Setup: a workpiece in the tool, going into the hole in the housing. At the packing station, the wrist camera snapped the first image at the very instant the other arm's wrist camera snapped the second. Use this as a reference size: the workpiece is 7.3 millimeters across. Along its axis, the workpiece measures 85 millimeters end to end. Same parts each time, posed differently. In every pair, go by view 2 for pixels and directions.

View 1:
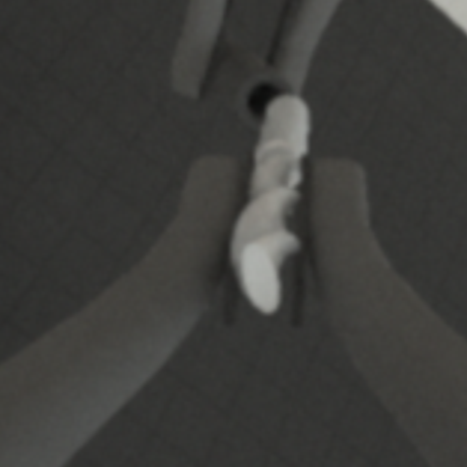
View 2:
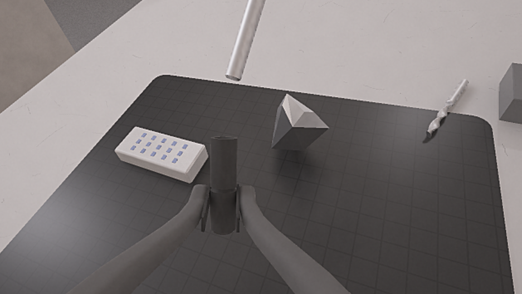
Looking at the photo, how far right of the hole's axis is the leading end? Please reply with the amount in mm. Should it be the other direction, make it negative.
3.2
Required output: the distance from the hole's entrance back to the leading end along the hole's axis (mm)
25.6 mm

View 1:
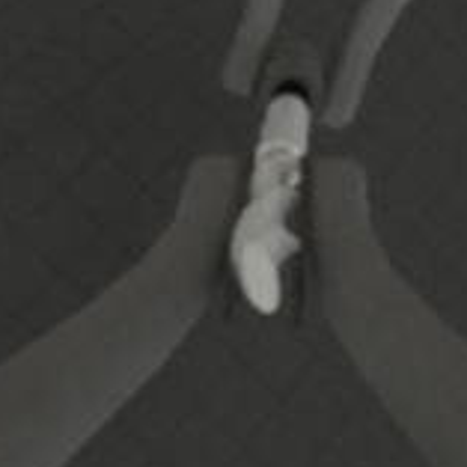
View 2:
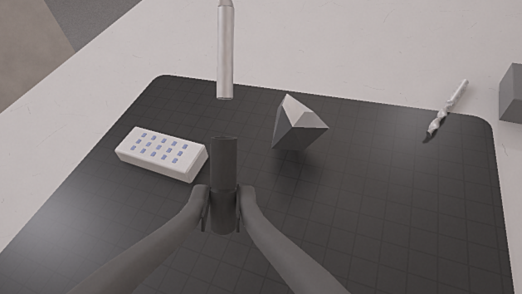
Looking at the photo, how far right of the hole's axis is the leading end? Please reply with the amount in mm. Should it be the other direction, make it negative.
0.0
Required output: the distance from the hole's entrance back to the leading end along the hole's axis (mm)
17.0 mm

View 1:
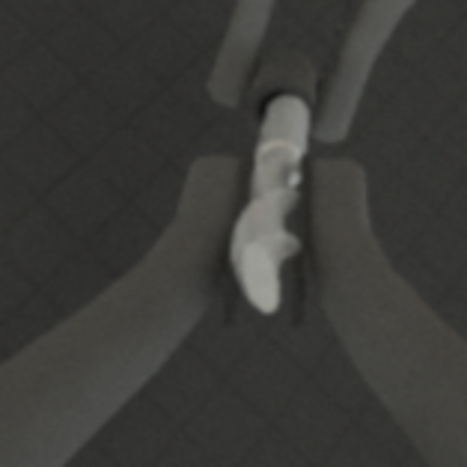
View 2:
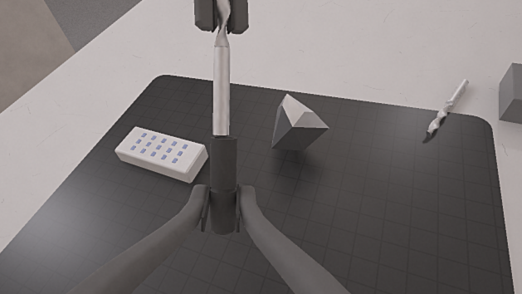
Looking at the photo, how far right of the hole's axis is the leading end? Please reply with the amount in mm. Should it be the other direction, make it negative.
-1.5
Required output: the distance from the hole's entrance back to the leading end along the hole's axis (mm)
0.7 mm

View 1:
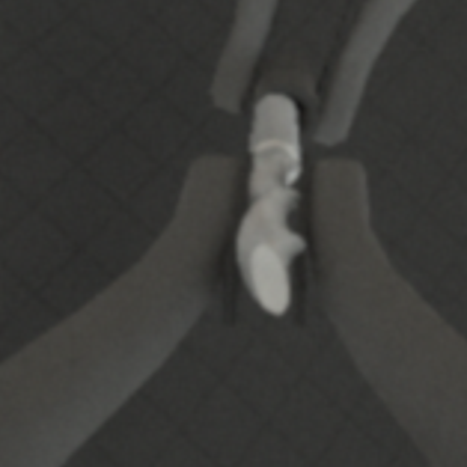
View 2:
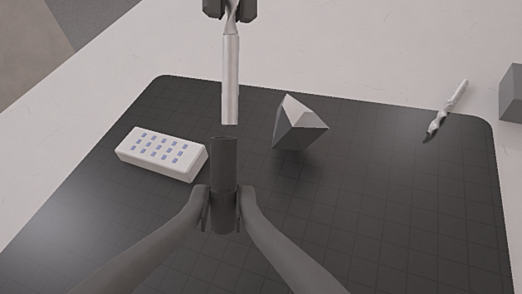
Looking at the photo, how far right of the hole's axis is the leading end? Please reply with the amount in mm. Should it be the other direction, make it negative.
2.3
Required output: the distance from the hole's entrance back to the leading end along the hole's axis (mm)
5.5 mm

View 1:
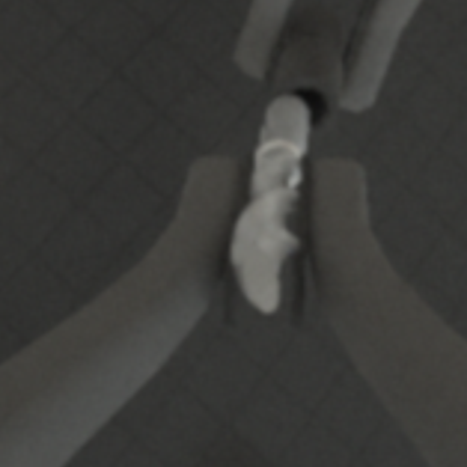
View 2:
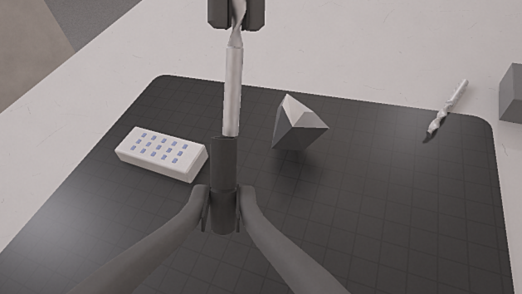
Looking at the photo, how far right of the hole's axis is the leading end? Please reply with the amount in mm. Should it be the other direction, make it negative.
2.7
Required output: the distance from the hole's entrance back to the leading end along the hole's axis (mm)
0.8 mm
